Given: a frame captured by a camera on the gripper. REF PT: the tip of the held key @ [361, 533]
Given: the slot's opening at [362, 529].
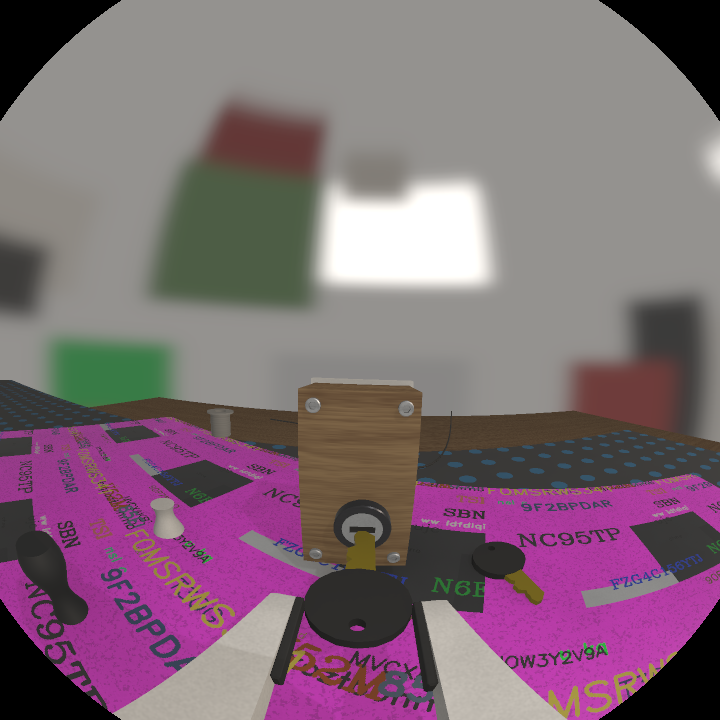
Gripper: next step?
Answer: It's lined up and straight, so slide it straight in.
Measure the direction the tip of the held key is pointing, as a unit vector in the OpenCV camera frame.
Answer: [0.03, 0.02, 1.00]
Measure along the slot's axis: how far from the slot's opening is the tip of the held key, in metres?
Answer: 0.0023 m
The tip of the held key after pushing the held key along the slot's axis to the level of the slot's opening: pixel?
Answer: [362, 530]
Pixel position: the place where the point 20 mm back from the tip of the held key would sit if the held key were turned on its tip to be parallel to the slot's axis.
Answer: [360, 569]
